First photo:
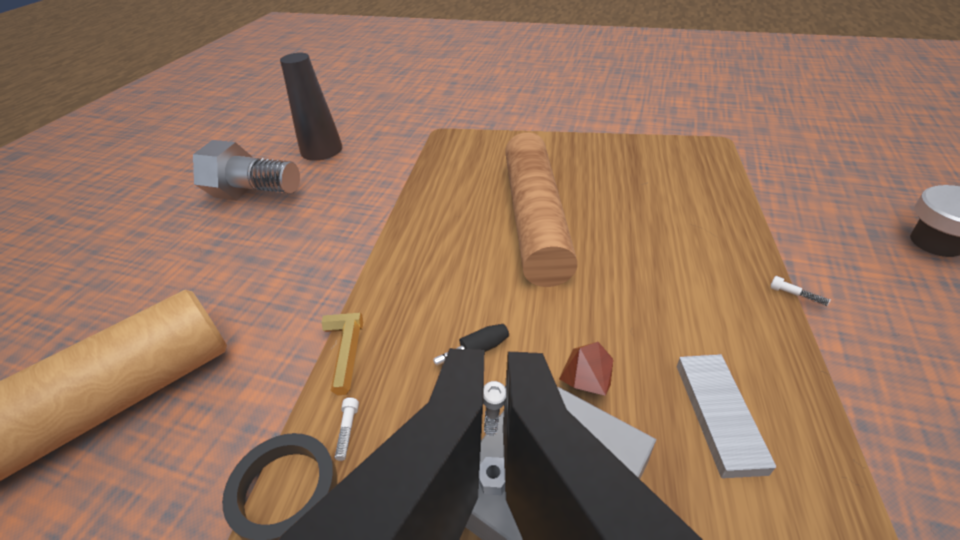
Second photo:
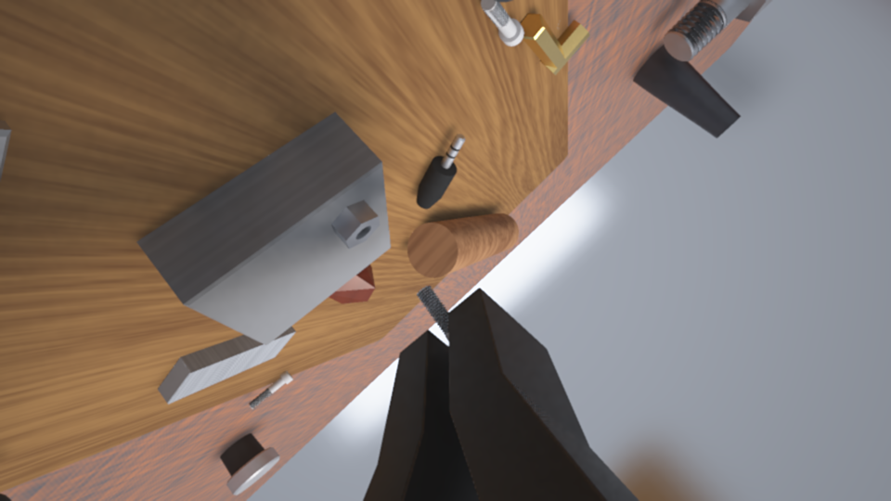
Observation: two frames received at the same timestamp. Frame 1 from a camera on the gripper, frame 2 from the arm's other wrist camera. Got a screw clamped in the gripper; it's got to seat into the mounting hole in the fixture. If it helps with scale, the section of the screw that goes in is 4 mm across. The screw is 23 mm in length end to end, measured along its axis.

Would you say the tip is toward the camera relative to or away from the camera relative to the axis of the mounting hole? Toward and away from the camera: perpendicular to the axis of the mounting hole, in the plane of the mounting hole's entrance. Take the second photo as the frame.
away
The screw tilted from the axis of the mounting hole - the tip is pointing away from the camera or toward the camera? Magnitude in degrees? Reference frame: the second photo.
4° away
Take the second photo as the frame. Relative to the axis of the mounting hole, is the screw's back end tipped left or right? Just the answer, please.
left
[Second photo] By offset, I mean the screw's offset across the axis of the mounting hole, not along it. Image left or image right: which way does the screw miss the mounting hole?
Image right
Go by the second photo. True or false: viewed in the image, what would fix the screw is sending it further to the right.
False
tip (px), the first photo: [490, 429]
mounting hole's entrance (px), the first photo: [493, 471]
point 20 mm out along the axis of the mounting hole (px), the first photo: [490, 438]
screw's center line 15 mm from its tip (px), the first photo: [493, 406]
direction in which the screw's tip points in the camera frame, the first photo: [-0.02, 0.66, 0.75]
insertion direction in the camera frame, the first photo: [0.05, 0.74, 0.67]
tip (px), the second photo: [423, 290]
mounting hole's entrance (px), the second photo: [363, 232]
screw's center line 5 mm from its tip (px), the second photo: [435, 307]
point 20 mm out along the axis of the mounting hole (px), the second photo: [420, 296]
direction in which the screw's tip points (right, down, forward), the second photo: [-0.57, -0.77, 0.29]
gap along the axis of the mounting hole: 18.8 mm
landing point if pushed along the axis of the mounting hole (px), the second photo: [371, 232]
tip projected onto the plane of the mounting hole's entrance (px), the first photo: [493, 461]
